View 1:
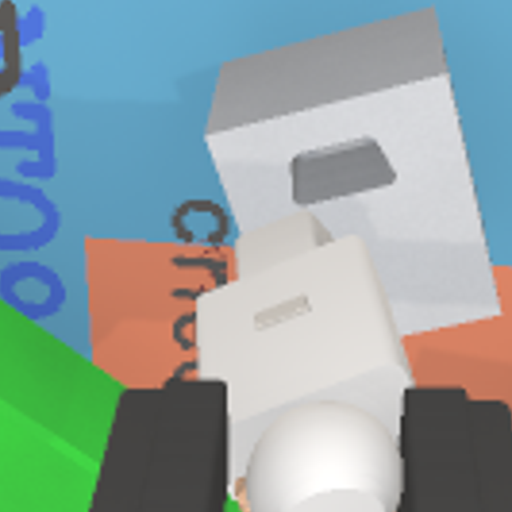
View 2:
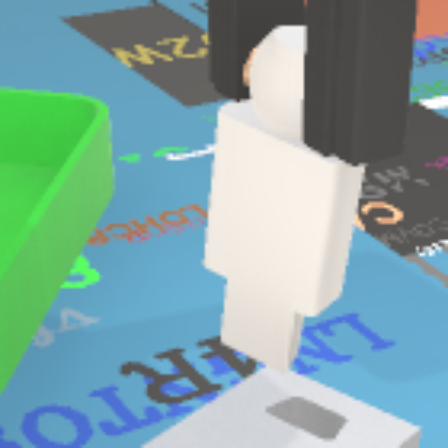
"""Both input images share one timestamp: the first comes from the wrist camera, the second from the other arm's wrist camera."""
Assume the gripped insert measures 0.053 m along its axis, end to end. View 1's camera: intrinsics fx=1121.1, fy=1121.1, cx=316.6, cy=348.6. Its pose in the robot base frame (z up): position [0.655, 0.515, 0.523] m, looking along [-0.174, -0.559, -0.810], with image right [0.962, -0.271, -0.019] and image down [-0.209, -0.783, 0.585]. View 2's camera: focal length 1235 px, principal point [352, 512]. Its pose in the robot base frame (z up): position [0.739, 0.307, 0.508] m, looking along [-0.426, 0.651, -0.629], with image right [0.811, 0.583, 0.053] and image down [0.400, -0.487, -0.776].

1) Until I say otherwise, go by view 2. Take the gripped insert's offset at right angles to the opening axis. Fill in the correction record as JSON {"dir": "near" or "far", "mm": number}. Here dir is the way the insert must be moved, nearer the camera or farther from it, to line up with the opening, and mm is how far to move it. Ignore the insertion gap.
{"dir": "near", "mm": 3.1}
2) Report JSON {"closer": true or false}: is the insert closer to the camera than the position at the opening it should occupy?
{"closer": false}
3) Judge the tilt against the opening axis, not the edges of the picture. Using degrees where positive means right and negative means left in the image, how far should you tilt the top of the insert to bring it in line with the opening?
-6°
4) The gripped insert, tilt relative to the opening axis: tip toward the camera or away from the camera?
Away
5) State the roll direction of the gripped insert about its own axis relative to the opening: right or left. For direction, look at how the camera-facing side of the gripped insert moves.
Right
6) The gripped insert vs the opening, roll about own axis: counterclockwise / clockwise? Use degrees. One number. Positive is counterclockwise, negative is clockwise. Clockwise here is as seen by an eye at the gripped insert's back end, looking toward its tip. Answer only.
6
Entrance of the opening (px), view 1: [339, 170]
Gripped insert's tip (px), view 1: [280, 242]
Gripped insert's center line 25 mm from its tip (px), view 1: [300, 350]
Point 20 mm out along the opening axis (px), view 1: [338, 247]
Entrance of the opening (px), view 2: [309, 416]
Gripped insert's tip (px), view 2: [262, 349]
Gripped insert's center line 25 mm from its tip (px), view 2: [280, 219]
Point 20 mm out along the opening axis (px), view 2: [312, 314]
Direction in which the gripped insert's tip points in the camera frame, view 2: [-0.16, 0.71, 0.68]
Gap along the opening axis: 11.2 mm
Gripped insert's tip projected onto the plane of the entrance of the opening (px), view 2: [261, 404]
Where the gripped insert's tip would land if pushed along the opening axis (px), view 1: [284, 201]
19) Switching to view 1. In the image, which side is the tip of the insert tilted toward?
Left
